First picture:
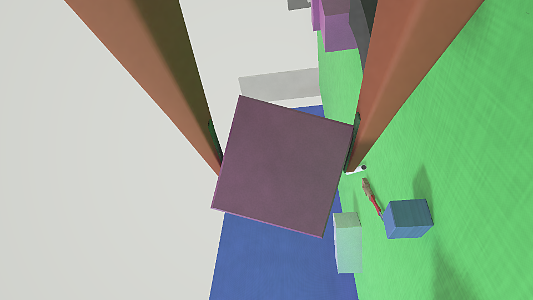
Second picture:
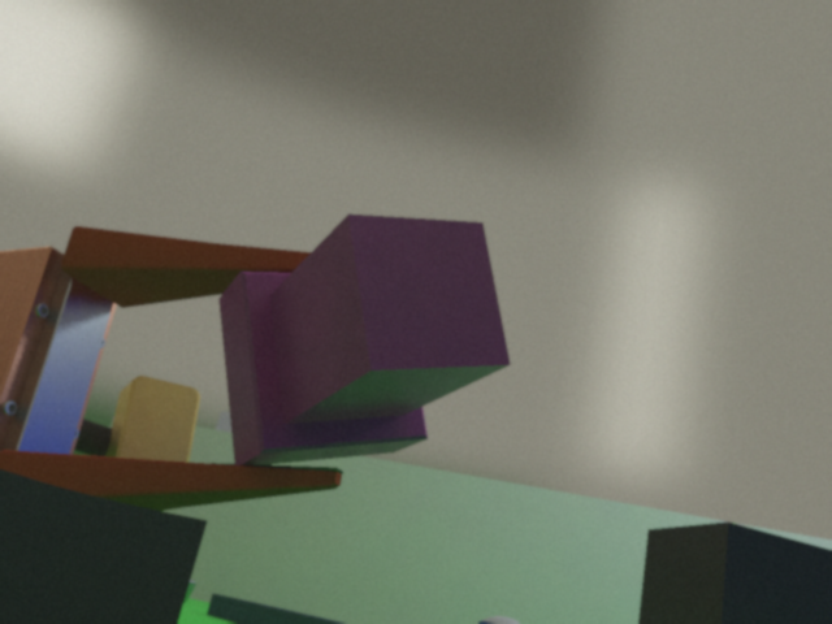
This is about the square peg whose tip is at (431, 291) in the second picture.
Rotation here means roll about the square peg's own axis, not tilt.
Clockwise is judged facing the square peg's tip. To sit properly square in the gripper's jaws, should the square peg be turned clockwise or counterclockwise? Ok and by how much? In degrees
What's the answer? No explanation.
clockwise, 18°
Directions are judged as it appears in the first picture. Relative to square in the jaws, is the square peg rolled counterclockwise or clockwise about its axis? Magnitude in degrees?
clockwise, 18°
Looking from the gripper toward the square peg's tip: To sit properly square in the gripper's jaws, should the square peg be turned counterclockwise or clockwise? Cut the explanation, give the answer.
counterclockwise
